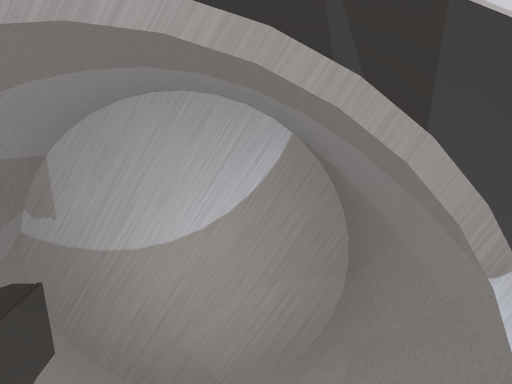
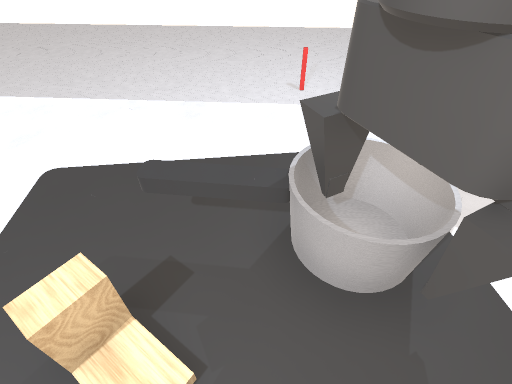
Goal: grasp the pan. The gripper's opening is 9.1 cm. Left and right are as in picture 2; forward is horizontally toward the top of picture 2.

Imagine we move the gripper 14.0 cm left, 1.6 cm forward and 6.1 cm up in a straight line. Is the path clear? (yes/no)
no
